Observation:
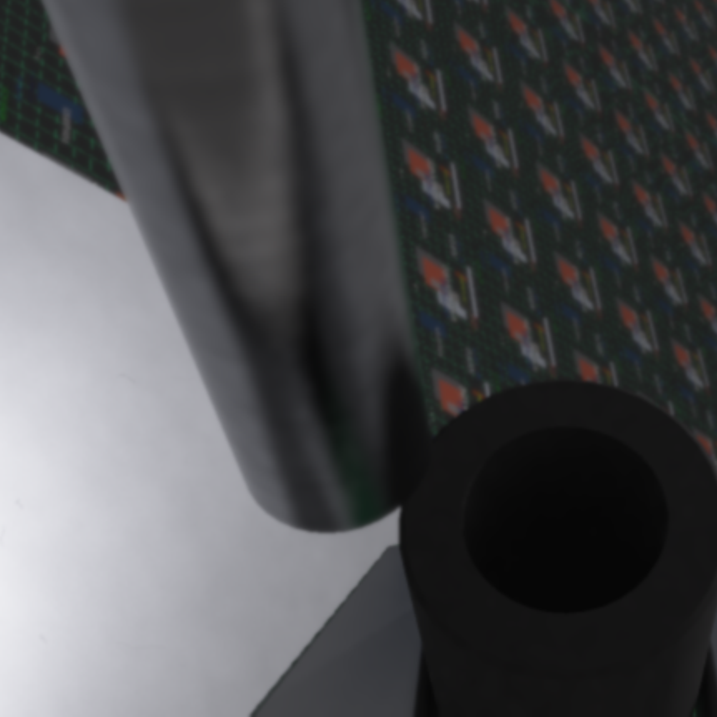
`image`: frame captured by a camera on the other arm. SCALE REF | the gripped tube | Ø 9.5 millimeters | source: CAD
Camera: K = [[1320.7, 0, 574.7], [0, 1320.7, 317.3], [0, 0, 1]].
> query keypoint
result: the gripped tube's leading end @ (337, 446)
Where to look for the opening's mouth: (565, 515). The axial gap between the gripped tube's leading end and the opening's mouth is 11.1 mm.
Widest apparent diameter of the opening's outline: 207 px
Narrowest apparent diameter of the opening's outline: 186 px
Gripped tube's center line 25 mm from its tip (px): (231, 79)
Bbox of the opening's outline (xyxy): [461, 426, 667, 613]
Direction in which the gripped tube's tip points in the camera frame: [0.00, 0.58, 0.81]
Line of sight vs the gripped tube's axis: 31 deg
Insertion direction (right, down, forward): [0.00, 0.58, 0.81]
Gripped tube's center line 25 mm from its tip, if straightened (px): (231, 79)
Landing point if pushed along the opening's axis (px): (365, 545)
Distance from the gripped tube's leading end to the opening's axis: 11.4 mm
